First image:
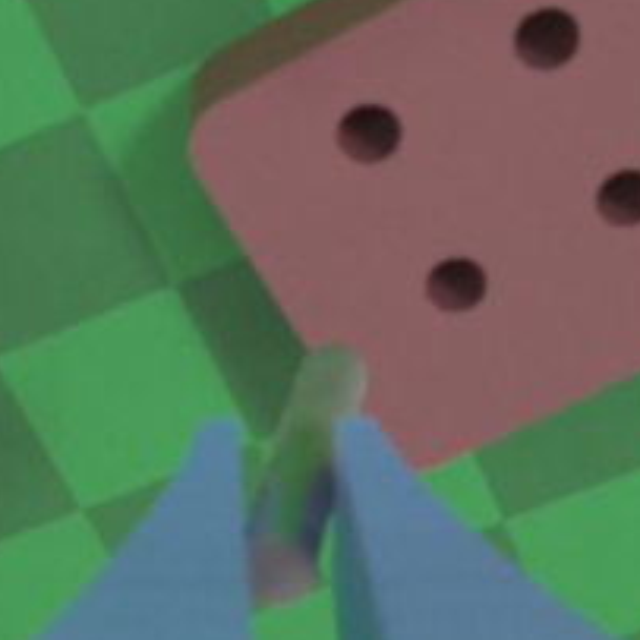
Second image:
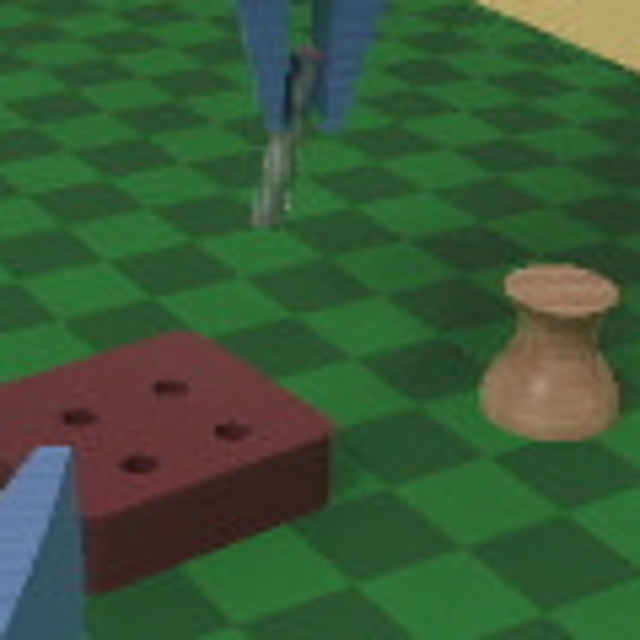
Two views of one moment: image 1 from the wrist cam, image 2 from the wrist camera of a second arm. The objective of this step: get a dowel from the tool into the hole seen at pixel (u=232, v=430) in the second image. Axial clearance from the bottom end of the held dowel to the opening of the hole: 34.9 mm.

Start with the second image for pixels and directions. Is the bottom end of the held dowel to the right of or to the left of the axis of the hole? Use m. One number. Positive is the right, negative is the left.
0.0047

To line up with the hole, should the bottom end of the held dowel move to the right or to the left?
left

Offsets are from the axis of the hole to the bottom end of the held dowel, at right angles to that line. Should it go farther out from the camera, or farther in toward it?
Farther in toward the camera, 6.8 mm.

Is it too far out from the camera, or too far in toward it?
Too far out from the camera, 6.8 mm.

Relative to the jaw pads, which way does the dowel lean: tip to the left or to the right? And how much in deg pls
11 deg left

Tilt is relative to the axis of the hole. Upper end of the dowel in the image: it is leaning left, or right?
right
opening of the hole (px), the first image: [369, 135]
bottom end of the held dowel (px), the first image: [333, 372]
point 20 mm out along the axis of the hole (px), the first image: [388, 223]
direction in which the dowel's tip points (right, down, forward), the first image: [0.18, -0.44, 0.88]
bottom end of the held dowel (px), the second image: [265, 223]
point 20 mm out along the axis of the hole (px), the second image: [234, 323]
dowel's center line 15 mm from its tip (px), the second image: [287, 139]
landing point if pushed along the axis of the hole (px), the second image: [260, 411]
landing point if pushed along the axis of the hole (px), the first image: [309, 195]

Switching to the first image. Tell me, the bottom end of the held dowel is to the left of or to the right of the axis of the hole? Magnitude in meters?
0.0066 m left

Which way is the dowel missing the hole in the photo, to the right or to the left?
It's missing it to the left.
